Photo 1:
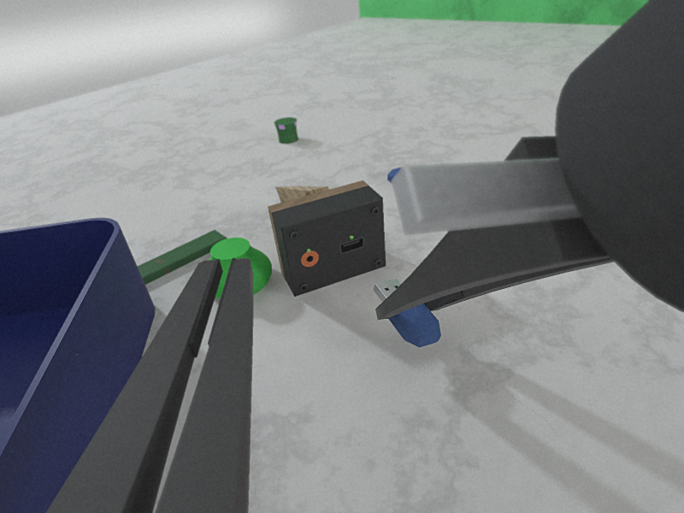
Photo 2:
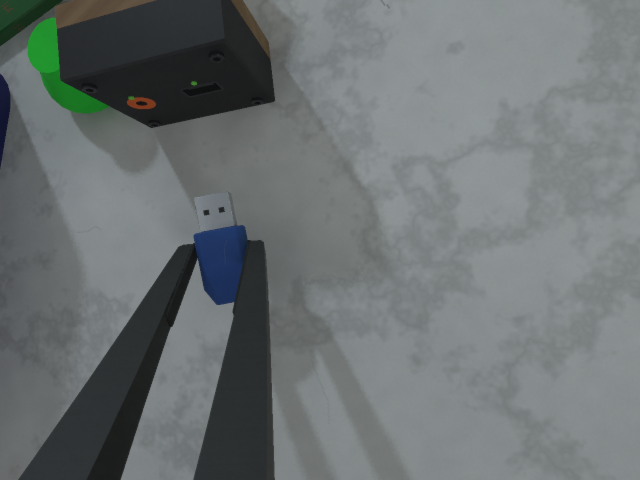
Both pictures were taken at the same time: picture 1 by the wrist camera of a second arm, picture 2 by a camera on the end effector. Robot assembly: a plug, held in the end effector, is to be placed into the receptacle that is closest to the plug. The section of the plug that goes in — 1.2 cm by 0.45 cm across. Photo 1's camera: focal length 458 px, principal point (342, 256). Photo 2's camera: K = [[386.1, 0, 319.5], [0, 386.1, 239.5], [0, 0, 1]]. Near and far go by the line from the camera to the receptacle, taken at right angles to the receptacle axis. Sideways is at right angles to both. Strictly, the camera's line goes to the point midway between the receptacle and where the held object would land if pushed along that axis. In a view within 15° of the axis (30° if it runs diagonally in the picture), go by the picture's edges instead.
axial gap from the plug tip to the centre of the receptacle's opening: 37.8 mm
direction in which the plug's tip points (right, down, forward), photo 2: [-0.18, -0.98, -0.04]

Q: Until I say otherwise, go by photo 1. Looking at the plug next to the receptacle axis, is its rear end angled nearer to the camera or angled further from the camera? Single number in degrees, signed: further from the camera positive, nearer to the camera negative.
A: 7

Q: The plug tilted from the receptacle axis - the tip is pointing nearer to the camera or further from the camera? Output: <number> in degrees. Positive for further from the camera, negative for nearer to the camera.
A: -7
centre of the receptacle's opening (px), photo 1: (352, 245)

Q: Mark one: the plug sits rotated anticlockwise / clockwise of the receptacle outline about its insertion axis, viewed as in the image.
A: clockwise

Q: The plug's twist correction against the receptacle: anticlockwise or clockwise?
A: The twist correction is anticlockwise.
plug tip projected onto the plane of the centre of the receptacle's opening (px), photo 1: (352, 245)
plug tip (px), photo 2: (212, 195)
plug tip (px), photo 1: (384, 284)
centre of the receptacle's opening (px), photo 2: (202, 89)
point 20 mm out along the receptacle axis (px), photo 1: (368, 264)
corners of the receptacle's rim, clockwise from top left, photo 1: (340, 244), (362, 238), (363, 246), (341, 252)
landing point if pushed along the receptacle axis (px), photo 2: (202, 89)
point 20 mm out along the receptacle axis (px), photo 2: (207, 144)

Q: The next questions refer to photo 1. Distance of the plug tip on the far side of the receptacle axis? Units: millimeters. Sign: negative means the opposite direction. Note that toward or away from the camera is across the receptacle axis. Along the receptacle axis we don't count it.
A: 0.0
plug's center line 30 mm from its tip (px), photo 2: (229, 280)

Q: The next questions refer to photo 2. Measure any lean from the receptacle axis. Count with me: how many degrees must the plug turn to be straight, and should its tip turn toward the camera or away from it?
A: 5 degrees, away from the camera.

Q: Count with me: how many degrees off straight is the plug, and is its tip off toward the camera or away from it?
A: 5 degrees, toward the camera.
